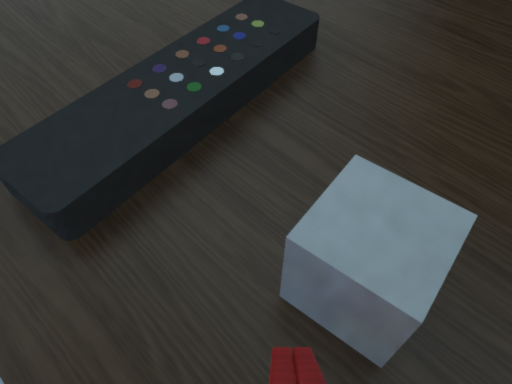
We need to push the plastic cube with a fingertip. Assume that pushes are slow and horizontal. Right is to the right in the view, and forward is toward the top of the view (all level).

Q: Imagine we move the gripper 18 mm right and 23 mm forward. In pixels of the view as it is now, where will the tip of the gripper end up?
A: (342, 297)

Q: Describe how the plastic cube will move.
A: It slides along with almost no turn.
